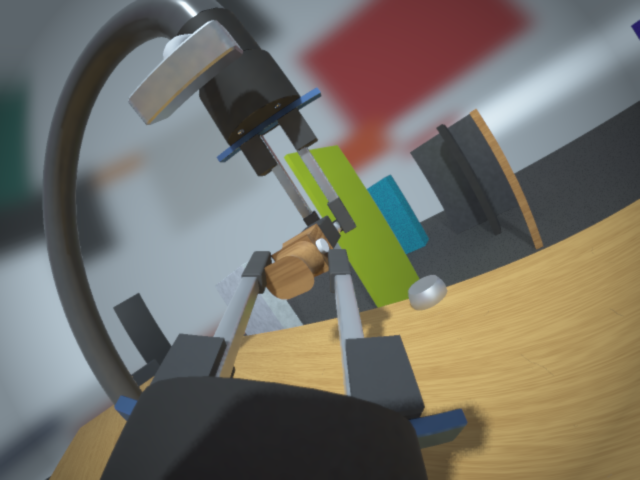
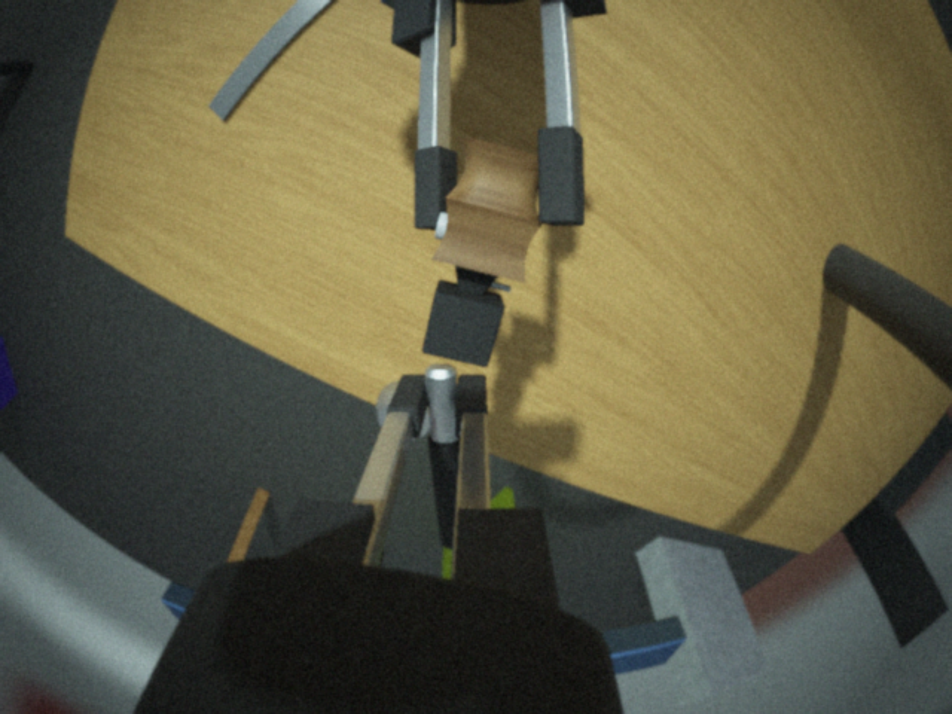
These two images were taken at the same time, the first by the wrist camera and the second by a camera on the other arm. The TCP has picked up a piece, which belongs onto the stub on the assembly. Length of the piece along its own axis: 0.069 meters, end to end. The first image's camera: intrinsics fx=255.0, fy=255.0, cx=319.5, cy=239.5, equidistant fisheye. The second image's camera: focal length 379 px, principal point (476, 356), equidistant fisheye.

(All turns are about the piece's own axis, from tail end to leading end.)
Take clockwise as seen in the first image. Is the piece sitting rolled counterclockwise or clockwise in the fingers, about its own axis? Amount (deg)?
33° counterclockwise

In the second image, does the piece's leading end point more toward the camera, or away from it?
away

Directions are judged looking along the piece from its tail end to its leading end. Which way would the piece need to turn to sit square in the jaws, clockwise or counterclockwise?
clockwise
